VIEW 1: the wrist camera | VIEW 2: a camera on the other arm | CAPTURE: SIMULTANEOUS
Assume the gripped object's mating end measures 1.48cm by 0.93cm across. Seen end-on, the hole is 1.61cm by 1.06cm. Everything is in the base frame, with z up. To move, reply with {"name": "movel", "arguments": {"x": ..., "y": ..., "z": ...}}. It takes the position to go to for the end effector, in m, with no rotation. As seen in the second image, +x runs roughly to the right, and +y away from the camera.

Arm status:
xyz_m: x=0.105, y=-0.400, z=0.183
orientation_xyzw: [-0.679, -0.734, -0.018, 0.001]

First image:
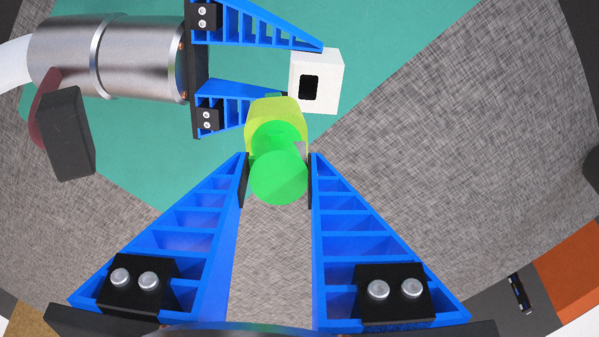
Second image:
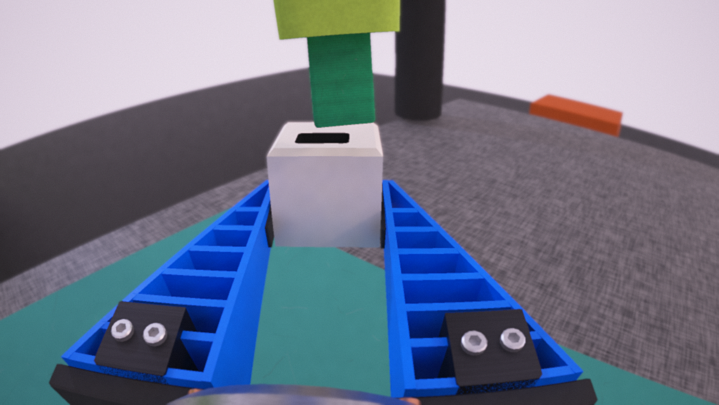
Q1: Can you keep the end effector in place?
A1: {"name": "movel", "arguments": {"x": 0.105, "y": -0.400, "z": 0.183}}
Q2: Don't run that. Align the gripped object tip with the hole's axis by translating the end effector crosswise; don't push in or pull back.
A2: {"name": "movel", "arguments": {"x": 0.098, "y": -0.381, "z": 0.183}}
